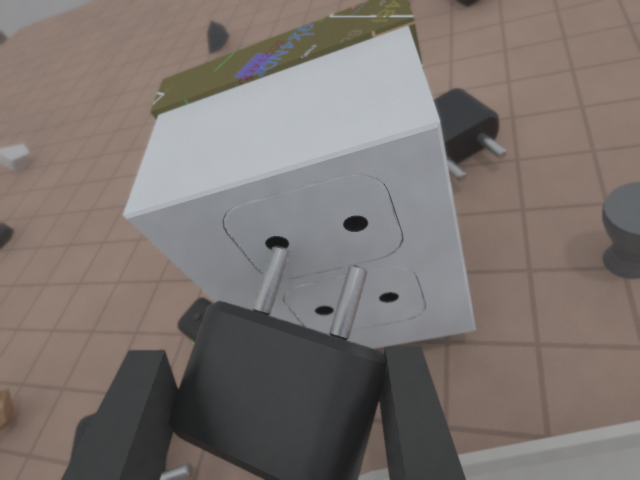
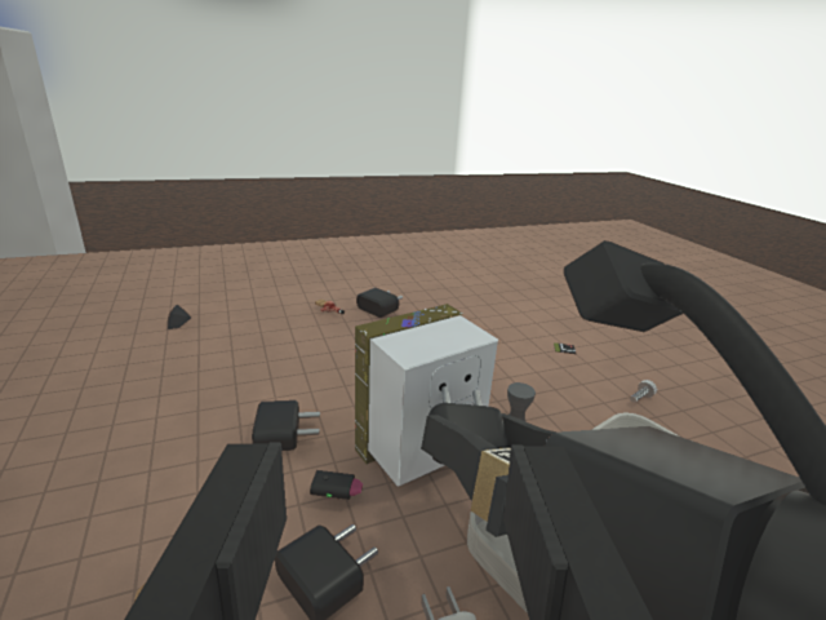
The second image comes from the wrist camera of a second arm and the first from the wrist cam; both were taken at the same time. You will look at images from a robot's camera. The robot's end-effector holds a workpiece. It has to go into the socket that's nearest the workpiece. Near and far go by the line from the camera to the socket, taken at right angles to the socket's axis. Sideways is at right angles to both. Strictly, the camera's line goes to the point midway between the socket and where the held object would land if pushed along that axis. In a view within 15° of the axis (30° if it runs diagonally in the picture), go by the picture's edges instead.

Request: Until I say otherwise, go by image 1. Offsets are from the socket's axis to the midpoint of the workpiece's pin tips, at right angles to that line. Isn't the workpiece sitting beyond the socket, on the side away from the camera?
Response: Yes
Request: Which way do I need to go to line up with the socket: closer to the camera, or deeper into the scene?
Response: Closer to the camera.
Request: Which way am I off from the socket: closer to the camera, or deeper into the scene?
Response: Deeper into the scene.
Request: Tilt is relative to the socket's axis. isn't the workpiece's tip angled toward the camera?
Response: yes
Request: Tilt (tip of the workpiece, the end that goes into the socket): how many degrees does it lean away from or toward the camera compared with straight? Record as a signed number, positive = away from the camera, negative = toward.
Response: -28°
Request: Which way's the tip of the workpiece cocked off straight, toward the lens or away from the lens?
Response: Toward
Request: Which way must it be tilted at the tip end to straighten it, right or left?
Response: left
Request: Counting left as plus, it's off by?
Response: -0.7 mm
